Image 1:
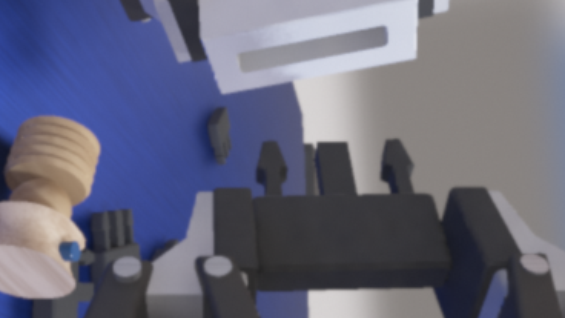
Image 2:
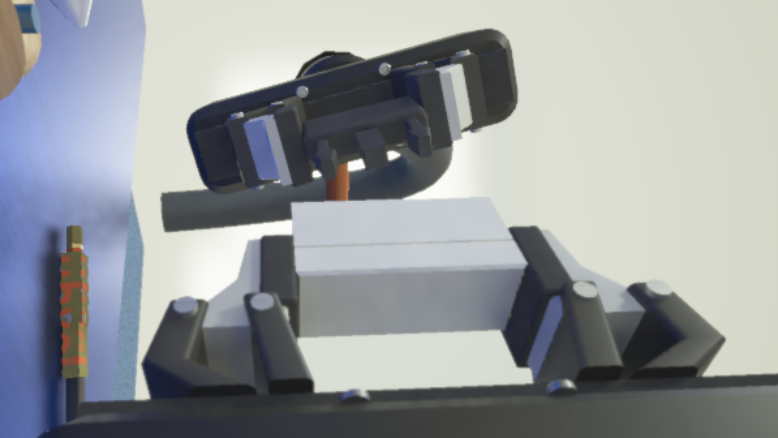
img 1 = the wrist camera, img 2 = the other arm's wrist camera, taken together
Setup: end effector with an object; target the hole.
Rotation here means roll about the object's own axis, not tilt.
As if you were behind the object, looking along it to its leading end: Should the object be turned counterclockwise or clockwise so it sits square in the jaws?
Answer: Clockwise
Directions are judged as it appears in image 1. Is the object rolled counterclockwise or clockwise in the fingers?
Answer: Counterclockwise
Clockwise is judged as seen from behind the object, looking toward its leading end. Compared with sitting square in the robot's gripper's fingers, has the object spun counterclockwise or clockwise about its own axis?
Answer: Counterclockwise
